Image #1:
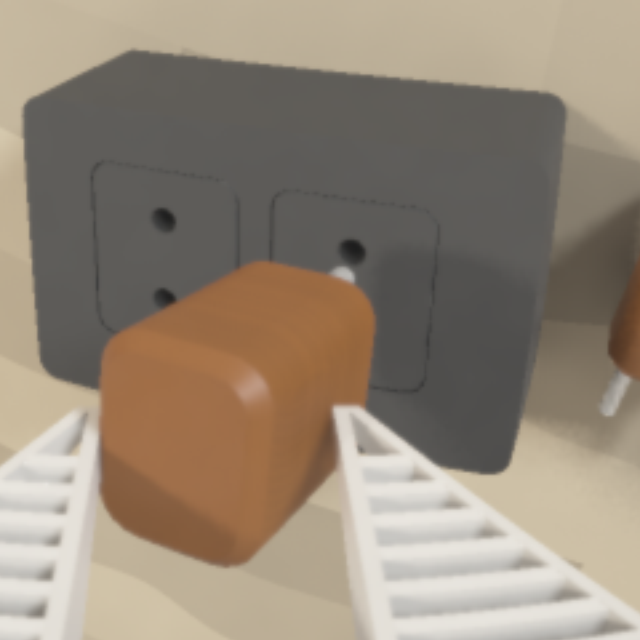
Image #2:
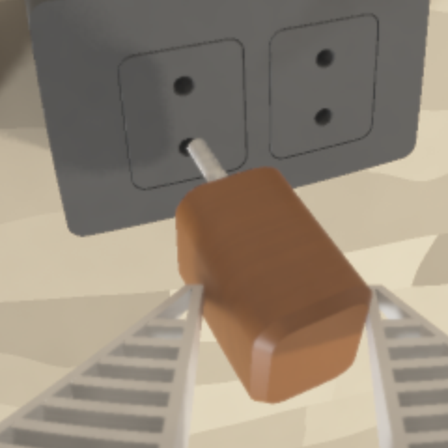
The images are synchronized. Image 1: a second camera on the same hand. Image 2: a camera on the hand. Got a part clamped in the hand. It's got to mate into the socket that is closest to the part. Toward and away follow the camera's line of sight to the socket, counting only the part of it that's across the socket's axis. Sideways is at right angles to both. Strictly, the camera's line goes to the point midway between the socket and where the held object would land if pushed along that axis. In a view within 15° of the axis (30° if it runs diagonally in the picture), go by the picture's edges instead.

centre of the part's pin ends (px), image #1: (338, 327)
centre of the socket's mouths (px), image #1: (349, 295)
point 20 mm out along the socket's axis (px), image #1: (317, 344)
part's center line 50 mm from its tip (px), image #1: (197, 439)
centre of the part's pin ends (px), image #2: (196, 173)
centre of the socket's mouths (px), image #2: (186, 117)
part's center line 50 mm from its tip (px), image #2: (298, 330)
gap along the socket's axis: 19 mm
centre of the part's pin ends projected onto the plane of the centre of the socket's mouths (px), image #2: (174, 132)
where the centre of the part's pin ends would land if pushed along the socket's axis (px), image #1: (367, 280)

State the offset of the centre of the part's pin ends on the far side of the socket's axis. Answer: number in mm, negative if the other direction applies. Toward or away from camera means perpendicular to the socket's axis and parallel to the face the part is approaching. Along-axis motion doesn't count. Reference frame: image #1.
-5

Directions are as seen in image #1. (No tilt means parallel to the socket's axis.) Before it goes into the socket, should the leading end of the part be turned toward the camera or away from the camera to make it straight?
toward

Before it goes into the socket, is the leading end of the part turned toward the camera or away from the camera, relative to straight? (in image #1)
away

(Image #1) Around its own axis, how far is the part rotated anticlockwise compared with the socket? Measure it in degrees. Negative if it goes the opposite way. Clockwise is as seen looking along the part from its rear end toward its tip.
0

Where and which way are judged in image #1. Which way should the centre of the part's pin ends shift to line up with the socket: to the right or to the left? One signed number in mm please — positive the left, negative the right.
1

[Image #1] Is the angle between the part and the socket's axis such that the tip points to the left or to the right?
right

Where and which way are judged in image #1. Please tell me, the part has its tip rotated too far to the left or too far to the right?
Too far to the right.
